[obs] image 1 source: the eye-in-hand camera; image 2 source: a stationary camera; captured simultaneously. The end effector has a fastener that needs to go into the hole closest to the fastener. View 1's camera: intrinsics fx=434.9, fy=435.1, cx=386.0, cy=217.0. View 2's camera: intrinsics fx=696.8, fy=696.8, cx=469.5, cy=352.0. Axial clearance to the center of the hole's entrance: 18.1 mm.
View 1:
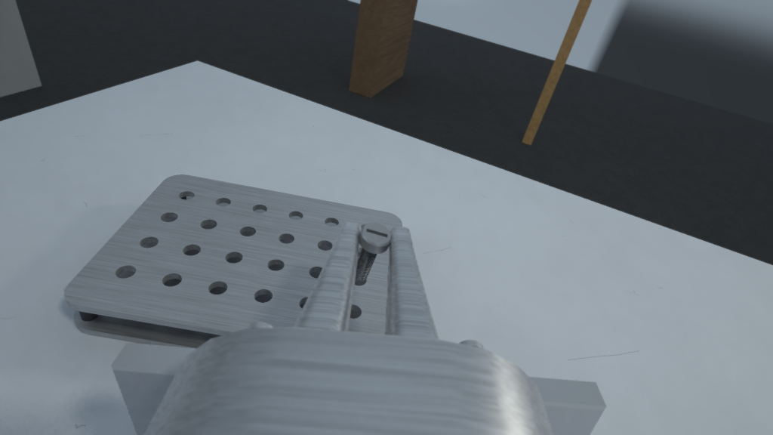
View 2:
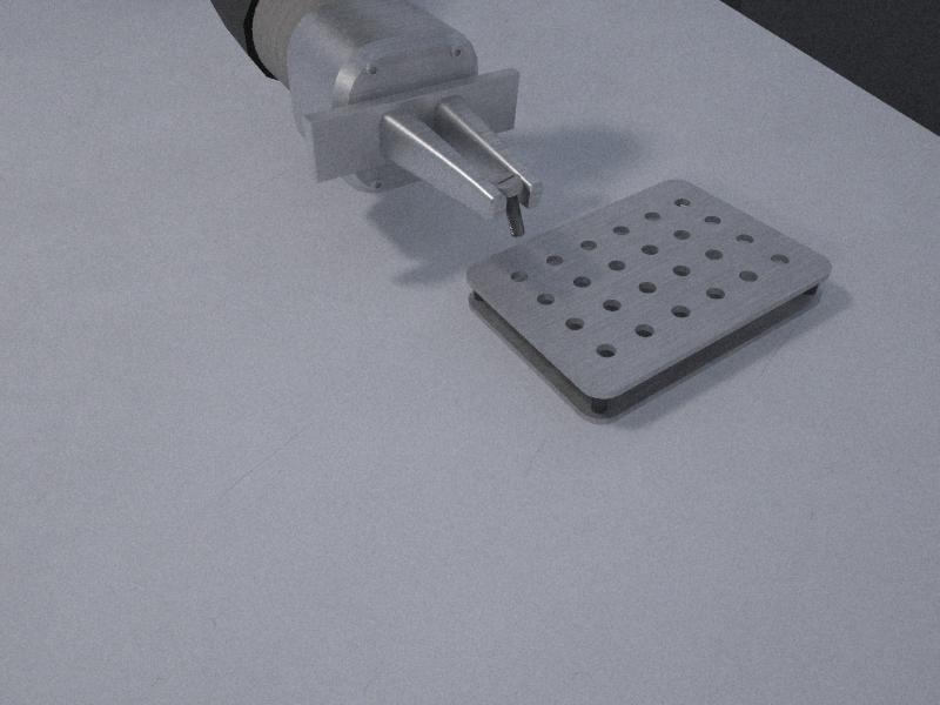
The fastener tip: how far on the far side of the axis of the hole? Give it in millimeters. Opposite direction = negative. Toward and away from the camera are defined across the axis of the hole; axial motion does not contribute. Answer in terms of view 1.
0

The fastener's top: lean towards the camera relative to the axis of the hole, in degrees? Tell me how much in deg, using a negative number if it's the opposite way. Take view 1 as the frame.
6

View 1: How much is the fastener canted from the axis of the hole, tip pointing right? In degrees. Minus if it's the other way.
-7
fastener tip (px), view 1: (360,275)
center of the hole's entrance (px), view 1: (352,311)
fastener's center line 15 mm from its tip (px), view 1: (372,245)
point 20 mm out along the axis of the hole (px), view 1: (360,270)
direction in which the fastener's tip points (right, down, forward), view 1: [-0.28, 0.69, 0.67]
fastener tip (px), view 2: (518,233)
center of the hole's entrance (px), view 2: (519,276)
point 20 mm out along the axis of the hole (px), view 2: (518,229)
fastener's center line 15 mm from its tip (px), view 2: (509,195)
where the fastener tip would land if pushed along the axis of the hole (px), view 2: (519,276)
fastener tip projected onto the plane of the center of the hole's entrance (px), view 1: (352,311)
